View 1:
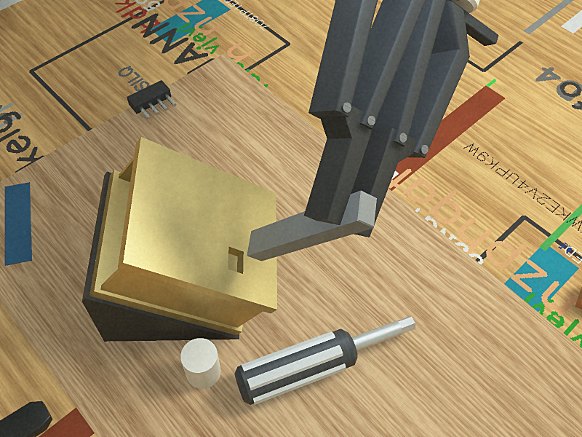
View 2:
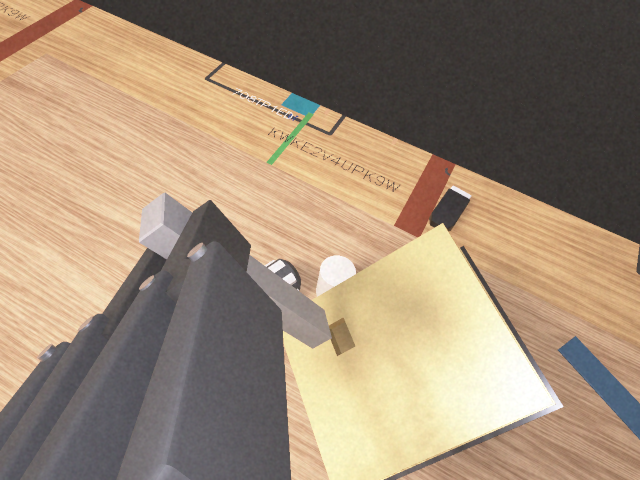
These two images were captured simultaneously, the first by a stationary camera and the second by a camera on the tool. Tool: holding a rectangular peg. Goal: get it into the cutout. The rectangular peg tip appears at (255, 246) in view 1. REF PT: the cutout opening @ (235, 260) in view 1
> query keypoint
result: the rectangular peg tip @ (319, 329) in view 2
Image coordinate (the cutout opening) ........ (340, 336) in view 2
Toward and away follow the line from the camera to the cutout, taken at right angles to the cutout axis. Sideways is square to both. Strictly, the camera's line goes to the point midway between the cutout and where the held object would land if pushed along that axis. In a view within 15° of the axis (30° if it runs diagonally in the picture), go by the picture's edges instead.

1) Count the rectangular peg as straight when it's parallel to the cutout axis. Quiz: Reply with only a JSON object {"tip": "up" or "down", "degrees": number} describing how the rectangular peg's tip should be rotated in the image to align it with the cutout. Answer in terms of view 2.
{"tip": "up", "degrees": 11}
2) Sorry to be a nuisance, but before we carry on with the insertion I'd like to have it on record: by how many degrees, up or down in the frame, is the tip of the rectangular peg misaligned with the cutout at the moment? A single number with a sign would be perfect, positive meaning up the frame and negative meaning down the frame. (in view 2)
-11°
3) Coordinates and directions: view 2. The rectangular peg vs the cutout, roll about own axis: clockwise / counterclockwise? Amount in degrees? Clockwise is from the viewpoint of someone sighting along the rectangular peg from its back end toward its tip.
0°
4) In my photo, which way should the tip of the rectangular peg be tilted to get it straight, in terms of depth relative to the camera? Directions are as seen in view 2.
Away from the camera
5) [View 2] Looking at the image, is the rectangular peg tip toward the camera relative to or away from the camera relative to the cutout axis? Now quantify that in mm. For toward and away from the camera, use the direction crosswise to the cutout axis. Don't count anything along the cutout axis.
away, 1 mm
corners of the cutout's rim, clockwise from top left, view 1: (228, 246), (243, 251), (243, 274), (227, 269)
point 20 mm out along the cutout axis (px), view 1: (254, 245)
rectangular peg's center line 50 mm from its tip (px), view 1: (308, 228)
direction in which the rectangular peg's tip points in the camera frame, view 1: [-0.59, 0.22, 0.78]
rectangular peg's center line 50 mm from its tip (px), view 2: (246, 280)
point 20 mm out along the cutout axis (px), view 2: (321, 330)
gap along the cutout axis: 21 mm
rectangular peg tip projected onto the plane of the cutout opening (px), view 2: (339, 335)
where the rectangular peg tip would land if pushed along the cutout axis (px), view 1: (236, 261)
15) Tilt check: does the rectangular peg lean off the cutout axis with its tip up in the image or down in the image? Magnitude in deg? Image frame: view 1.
up, 11°
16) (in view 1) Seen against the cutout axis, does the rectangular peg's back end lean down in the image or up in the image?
down
